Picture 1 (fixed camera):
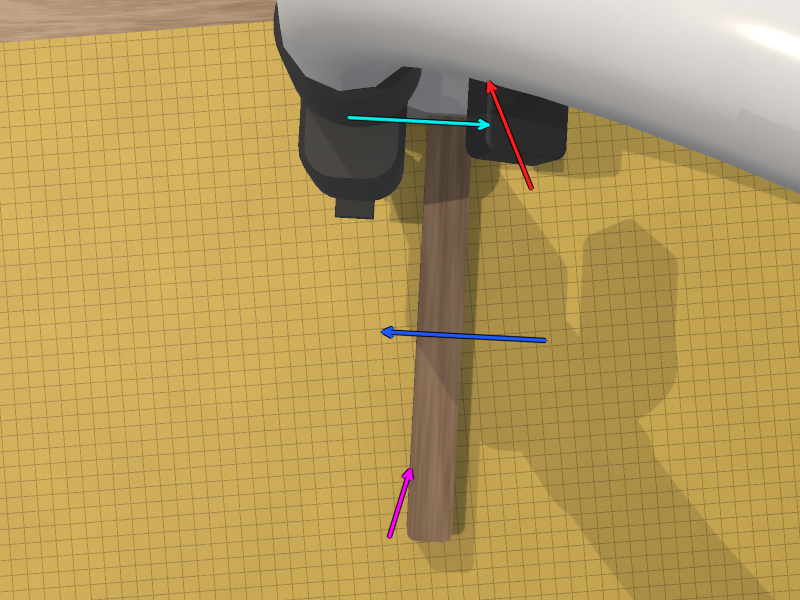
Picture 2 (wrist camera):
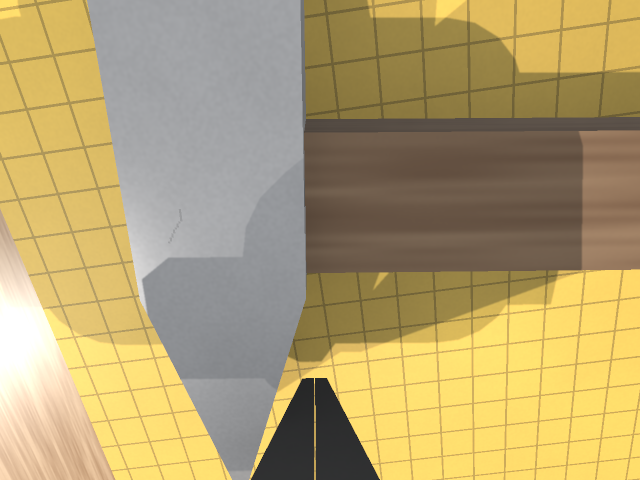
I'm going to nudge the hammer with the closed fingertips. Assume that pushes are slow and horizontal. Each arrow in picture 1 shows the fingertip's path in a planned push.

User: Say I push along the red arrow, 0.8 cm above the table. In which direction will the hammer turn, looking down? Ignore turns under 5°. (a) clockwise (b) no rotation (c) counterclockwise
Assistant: c
